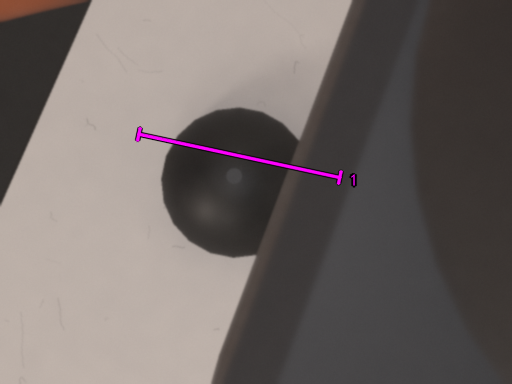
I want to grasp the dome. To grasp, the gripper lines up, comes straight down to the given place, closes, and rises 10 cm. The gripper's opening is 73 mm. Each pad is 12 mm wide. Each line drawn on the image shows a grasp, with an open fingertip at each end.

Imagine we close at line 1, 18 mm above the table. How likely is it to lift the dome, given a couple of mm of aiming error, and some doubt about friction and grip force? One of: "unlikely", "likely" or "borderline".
unlikely
